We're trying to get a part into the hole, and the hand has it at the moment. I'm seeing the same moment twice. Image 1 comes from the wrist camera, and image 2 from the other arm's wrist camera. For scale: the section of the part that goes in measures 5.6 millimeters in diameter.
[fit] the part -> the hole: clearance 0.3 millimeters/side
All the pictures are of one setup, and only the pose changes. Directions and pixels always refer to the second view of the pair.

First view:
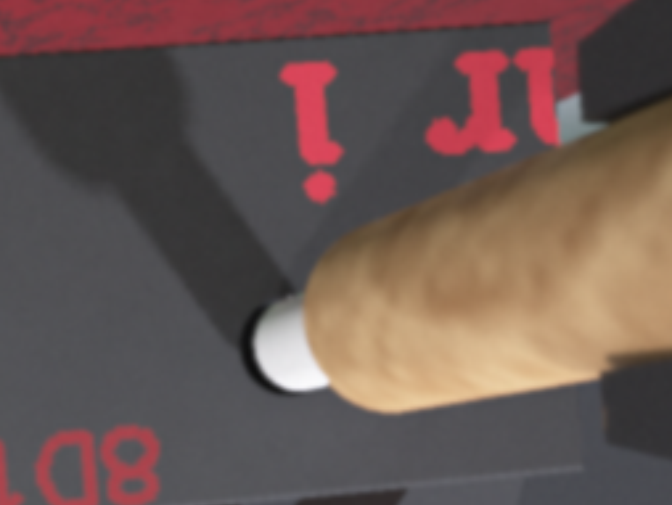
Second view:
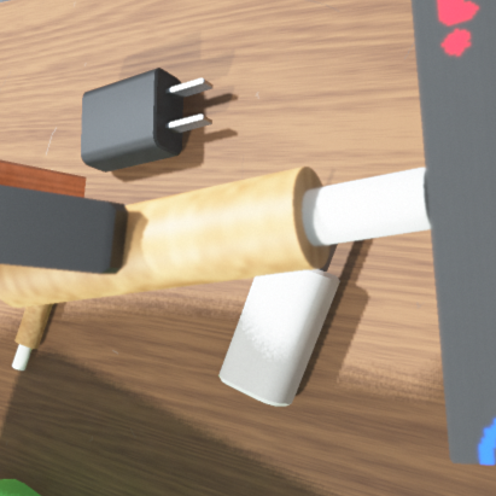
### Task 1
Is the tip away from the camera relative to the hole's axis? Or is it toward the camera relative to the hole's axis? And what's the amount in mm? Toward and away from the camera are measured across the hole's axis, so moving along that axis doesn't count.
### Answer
0 mm

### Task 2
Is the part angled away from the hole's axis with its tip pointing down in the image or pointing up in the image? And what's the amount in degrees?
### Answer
Down, 1°

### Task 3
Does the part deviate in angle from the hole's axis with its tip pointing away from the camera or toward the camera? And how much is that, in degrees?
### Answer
0°
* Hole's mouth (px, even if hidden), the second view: (451, 192)
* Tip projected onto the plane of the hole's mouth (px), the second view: (451, 194)

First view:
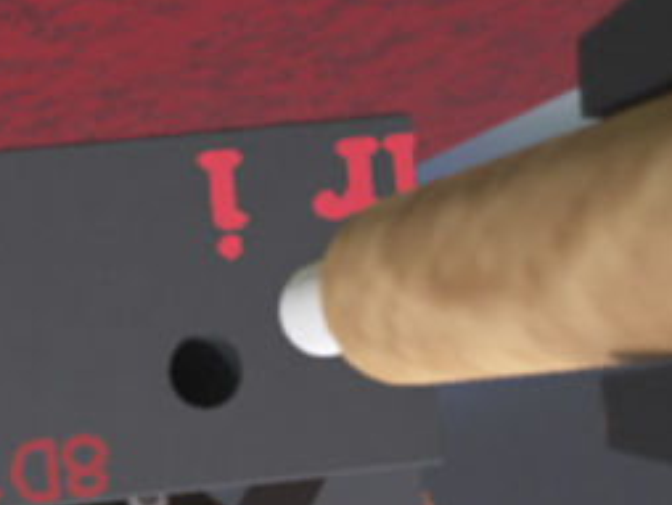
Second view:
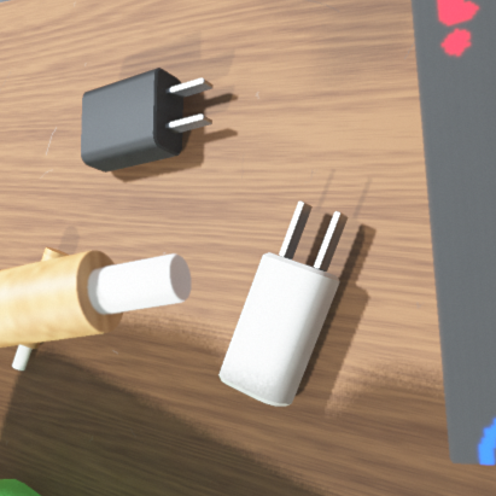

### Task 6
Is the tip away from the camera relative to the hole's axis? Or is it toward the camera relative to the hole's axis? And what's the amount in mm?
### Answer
0 mm

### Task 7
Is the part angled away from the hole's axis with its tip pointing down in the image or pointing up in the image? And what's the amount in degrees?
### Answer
Up, 1°

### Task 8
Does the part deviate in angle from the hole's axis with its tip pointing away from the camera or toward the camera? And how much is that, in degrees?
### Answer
Away, 3°
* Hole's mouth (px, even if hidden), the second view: (451, 192)
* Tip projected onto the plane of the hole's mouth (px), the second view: (457, 236)

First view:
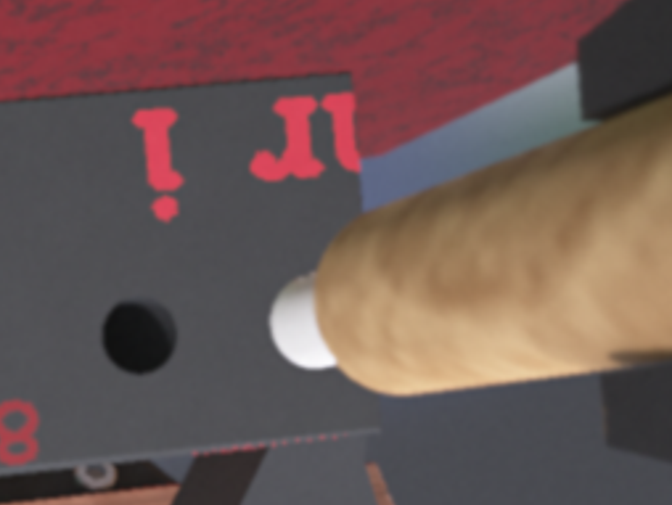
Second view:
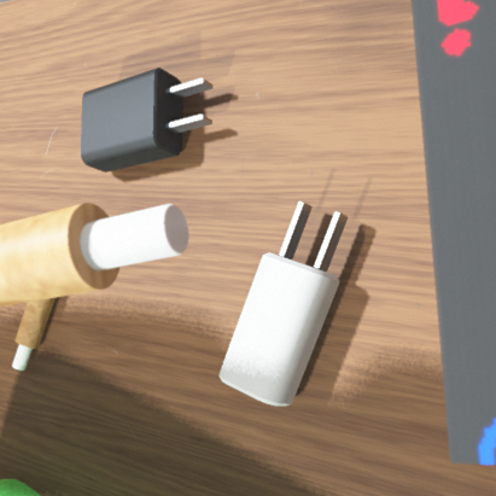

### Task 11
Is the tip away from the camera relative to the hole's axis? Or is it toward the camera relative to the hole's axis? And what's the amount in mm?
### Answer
Toward, 2 mm

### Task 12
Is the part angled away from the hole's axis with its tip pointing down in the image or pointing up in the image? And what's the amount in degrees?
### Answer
Up, 1°

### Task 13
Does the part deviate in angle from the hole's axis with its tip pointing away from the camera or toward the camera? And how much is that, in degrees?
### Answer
Away, 2°
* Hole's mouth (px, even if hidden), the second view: (451, 192)
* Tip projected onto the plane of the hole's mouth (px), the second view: (444, 176)

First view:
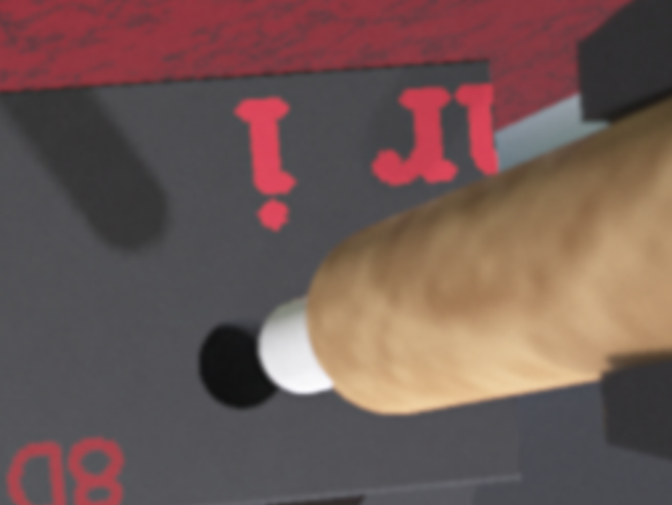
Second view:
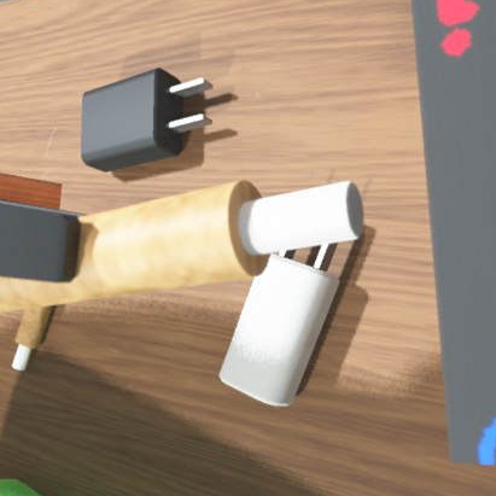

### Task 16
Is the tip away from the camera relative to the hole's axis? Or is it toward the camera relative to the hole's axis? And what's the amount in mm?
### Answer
0 mm

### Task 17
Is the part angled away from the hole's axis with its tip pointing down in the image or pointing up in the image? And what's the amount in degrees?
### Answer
0°

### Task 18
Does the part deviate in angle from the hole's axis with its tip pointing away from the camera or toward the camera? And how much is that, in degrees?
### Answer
0°
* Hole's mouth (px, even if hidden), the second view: (451, 192)
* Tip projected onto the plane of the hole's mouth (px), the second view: (451, 192)

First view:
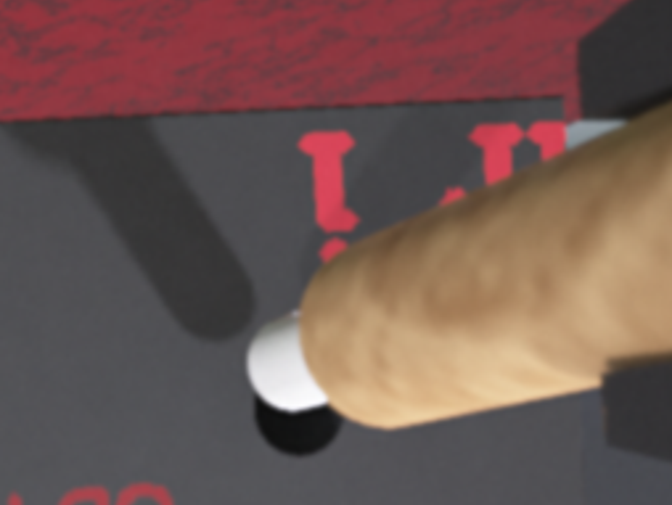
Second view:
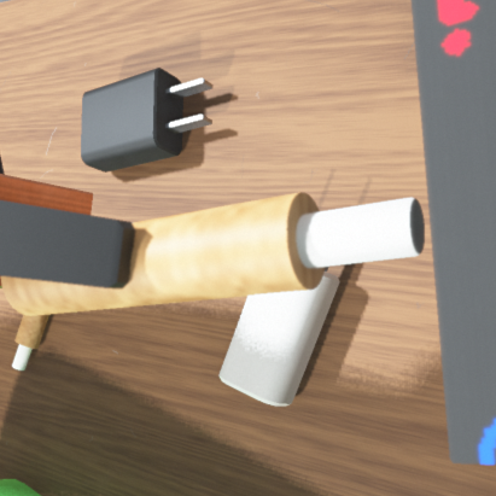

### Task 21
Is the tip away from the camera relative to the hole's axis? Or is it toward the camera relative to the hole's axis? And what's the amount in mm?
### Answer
Away, 2 mm

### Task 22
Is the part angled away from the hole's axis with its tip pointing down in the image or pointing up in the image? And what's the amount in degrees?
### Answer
Down, 1°

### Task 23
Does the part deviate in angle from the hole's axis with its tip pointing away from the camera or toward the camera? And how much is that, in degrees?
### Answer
Toward, 2°
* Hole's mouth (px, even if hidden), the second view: (451, 192)
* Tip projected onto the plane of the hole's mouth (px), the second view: (459, 219)

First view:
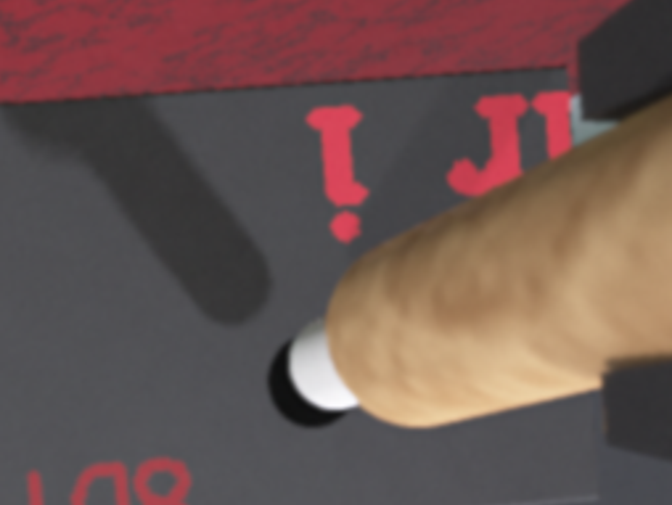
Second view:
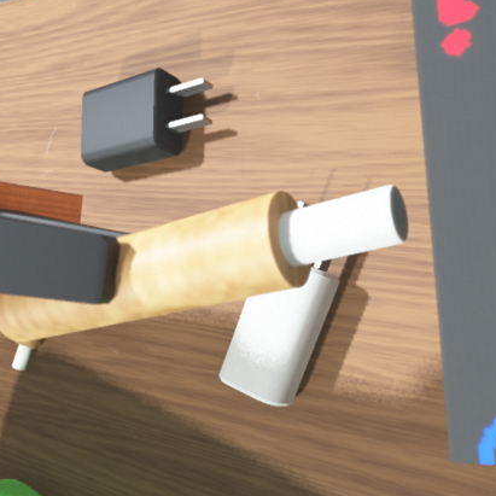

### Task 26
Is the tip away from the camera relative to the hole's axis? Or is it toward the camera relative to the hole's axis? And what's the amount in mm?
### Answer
Away, 1 mm

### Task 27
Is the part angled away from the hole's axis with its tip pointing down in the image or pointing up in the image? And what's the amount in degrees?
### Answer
Up, 4°

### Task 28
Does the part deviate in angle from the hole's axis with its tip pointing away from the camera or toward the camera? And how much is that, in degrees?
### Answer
Toward, 1°
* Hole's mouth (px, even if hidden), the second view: (451, 192)
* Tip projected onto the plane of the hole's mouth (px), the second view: (454, 204)
